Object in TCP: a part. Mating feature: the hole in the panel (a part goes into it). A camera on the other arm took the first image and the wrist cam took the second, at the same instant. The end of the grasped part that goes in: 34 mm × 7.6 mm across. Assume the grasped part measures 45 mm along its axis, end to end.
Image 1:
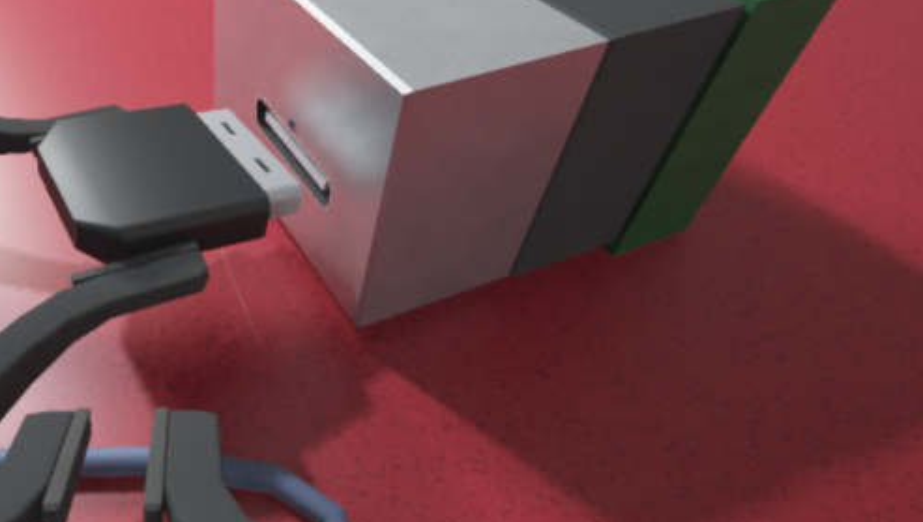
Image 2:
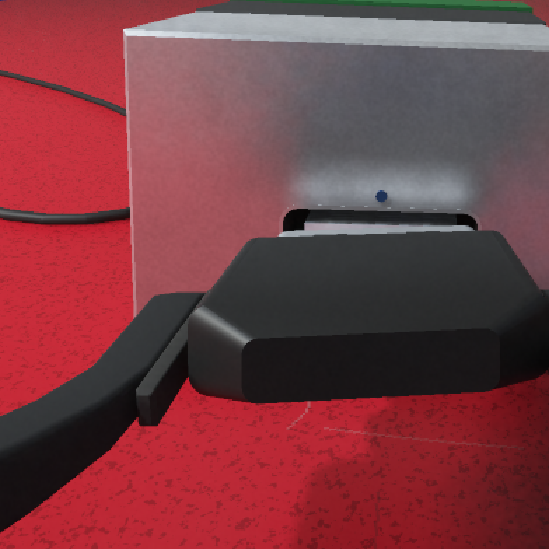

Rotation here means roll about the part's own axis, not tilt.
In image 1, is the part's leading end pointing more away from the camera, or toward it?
Away
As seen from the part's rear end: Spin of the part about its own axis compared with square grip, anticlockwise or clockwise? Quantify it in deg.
Anticlockwise, 1 degree
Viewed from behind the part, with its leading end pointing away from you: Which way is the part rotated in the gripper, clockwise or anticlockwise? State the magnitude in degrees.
Anticlockwise, 1 degree
